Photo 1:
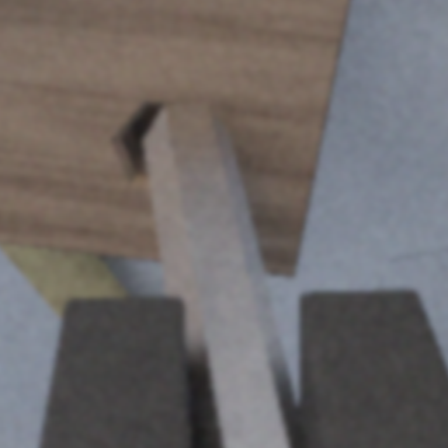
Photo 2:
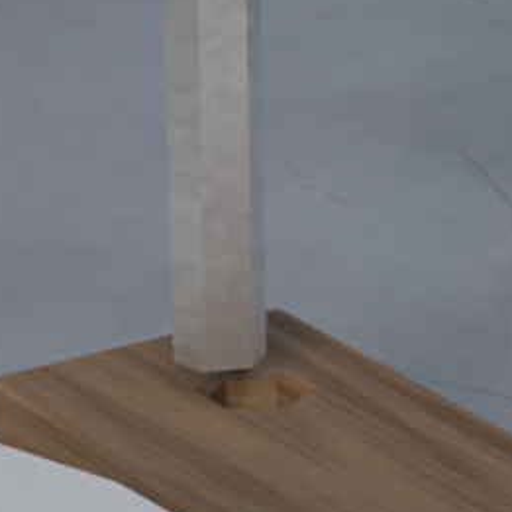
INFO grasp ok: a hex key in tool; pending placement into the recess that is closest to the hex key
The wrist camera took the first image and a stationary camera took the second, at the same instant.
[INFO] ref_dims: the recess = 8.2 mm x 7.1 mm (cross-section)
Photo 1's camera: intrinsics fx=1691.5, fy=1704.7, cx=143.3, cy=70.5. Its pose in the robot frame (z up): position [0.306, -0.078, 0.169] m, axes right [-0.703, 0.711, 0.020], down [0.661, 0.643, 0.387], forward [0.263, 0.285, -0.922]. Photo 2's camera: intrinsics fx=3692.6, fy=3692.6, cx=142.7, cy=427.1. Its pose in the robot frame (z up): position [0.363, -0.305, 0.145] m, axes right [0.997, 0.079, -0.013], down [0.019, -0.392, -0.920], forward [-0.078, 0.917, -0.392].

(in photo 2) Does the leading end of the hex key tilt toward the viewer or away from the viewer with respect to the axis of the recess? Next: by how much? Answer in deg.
toward, 3 degrees
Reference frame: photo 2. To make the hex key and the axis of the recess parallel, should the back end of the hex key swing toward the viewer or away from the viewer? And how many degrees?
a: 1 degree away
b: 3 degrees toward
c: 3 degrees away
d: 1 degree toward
b
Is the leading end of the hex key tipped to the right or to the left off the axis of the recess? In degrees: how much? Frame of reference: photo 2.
right, 1 degree
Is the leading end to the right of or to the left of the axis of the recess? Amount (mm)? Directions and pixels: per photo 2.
left, 3 mm
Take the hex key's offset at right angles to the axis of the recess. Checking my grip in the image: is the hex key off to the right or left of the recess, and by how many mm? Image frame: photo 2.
Left, 3 mm
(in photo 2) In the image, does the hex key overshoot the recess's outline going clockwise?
No.
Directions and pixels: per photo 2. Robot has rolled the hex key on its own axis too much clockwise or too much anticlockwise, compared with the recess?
anticlockwise
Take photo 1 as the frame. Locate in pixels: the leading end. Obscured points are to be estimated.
[186, 136]
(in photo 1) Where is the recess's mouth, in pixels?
[165, 147]
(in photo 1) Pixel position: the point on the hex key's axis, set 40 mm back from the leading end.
[238, 399]
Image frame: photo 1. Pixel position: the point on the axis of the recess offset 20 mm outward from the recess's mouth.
[173, 255]
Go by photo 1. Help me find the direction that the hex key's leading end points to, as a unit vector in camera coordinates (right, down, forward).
[-0.06, -0.41, 0.91]
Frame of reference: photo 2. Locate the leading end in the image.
[220, 362]
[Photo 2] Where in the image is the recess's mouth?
[254, 387]
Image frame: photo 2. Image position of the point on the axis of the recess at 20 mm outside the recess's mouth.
[254, 154]
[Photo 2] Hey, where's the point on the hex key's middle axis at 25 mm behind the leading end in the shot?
[213, 62]
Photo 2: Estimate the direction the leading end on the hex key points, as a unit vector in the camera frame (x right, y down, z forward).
[0.03, 0.94, 0.35]
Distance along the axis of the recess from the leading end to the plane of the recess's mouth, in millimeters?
2 mm
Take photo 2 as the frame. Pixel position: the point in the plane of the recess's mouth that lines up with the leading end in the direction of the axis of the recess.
[220, 388]
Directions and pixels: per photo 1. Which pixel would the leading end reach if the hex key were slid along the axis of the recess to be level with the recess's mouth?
[185, 125]
